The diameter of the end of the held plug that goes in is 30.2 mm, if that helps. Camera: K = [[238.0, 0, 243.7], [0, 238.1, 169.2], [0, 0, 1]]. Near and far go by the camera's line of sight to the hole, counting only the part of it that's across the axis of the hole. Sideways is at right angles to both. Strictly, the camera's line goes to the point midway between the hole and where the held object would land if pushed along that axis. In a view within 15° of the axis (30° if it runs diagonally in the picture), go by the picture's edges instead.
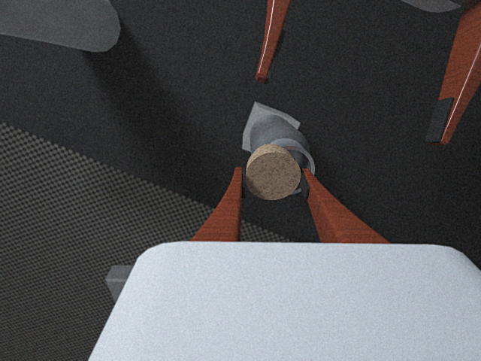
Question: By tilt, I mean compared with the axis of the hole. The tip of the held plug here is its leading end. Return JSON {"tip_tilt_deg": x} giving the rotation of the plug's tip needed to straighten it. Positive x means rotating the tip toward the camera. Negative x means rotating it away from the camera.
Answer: {"tip_tilt_deg": -9}
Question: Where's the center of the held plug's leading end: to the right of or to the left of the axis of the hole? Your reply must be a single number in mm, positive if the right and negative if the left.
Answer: -9.0
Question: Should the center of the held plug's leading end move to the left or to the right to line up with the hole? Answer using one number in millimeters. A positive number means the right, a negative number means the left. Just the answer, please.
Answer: 9.0
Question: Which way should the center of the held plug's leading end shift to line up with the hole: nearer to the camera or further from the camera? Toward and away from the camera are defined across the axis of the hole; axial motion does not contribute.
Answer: further
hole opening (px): [288, 171]
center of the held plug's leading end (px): [269, 160]
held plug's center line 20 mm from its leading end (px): [272, 175]
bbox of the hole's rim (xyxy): [266, 149, 311, 191]
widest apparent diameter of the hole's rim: 45 px
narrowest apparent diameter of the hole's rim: 41 px
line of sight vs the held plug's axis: 27°
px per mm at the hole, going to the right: 1.5
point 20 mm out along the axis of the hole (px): [294, 182]
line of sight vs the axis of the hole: 22°
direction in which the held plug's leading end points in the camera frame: [0.00, -0.48, 0.88]
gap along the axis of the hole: 3.4 mm
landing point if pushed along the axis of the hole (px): [268, 158]
